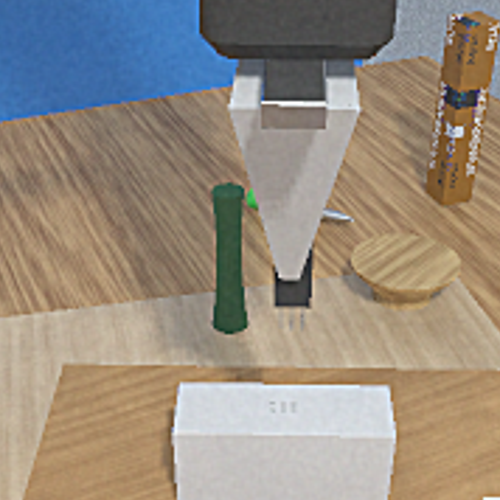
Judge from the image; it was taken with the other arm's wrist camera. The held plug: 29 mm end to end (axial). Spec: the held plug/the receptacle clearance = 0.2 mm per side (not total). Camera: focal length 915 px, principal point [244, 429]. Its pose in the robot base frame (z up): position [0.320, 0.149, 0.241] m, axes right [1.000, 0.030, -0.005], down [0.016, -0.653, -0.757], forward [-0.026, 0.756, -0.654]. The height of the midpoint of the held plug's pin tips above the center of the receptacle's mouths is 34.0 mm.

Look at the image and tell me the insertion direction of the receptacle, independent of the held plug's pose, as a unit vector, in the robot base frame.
[0.00, 0.00, -1.00]
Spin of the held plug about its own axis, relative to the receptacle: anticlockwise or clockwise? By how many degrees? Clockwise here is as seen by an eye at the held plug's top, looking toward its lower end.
Hard to tell from this view: somewhere between 37 degrees clockwise and 8 degrees anticlockwise. A closer look or another angle would help.
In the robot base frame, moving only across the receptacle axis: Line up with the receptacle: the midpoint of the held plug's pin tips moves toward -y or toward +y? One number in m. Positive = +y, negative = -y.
0.000
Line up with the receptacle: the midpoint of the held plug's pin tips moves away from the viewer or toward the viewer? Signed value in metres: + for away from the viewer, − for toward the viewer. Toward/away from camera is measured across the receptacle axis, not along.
0.000
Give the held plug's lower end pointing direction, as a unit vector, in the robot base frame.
[0.00, 0.00, -1.00]
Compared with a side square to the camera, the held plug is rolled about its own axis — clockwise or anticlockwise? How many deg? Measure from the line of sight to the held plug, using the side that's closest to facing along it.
Hard to tell from this view: somewhere between 26 degrees clockwise and 19 degrees anticlockwise. I'd look again from closer, or from another side.
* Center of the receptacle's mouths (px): [283, 406]
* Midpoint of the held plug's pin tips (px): [291, 325]
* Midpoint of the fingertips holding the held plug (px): [289, 265]
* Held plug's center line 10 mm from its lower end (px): [292, 299]
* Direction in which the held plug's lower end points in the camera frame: [0.00, 0.76, 0.65]
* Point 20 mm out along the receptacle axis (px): [284, 360]
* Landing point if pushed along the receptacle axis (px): [288, 406]
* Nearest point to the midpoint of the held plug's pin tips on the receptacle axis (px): [285, 325]
